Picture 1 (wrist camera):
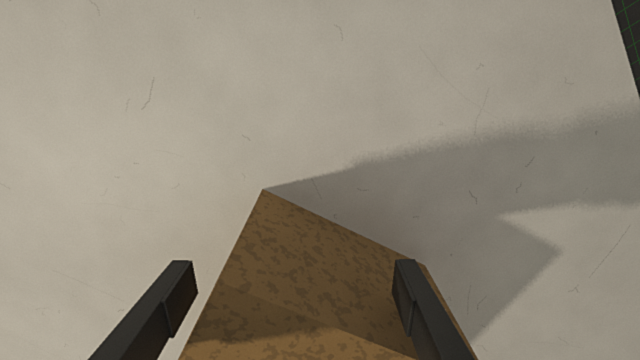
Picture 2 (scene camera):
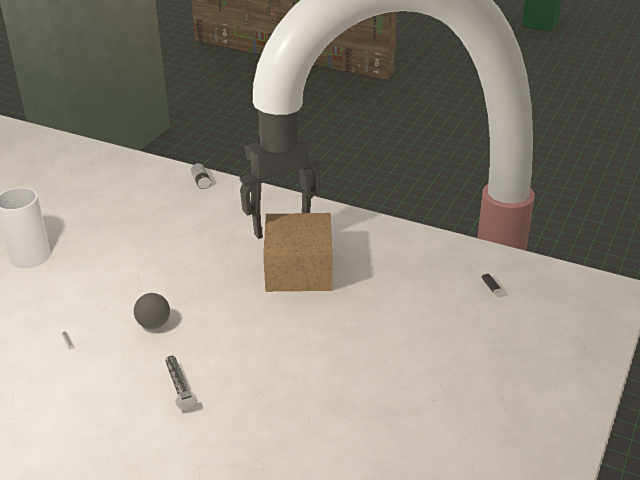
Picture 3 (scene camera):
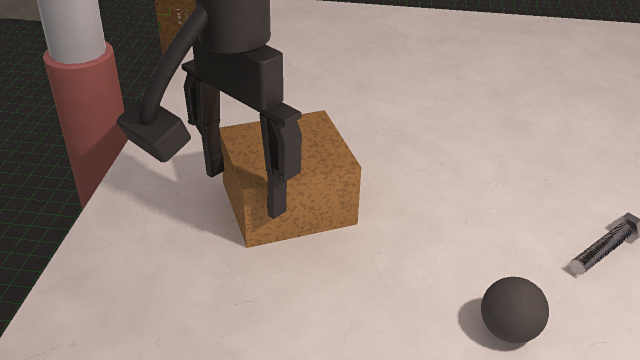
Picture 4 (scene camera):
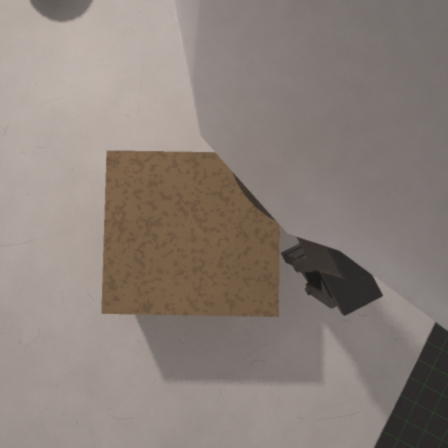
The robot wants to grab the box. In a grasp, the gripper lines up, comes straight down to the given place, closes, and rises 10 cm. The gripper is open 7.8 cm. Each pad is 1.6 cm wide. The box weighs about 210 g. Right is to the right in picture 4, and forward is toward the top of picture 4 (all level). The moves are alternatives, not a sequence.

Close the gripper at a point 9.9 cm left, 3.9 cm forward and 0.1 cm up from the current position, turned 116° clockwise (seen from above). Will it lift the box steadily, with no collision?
No

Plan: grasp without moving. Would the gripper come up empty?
Yes.

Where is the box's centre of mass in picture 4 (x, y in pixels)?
(195, 234)

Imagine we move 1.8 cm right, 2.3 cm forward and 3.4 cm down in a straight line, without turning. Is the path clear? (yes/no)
yes
